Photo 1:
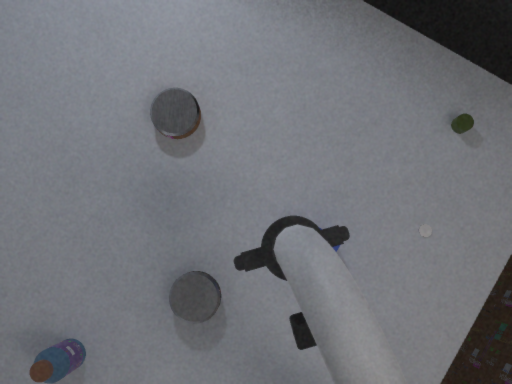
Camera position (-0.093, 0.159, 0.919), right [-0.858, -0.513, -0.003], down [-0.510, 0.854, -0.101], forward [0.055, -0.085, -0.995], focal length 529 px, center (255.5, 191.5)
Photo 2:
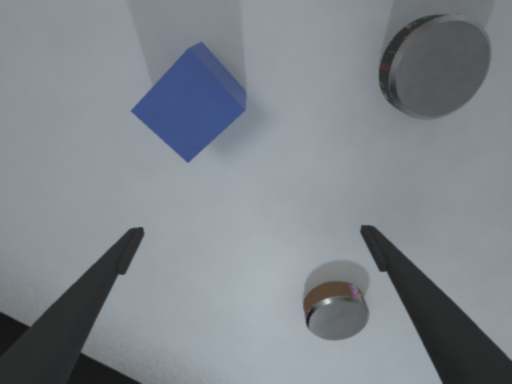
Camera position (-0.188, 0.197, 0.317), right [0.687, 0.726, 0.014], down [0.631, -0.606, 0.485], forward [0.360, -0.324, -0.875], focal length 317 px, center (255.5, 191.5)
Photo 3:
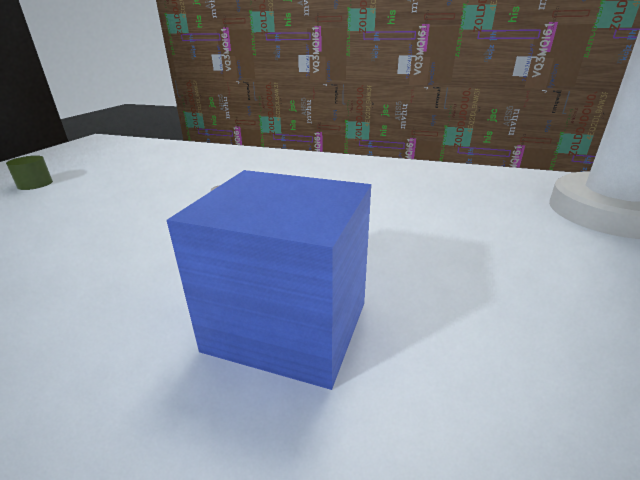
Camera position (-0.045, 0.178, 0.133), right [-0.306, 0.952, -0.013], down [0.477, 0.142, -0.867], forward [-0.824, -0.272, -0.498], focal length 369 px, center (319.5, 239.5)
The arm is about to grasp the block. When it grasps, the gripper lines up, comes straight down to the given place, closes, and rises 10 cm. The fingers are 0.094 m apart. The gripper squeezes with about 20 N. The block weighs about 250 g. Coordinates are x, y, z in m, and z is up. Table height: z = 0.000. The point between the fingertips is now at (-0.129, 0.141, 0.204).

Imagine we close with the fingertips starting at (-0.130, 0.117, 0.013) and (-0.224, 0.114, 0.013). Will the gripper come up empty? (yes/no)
no
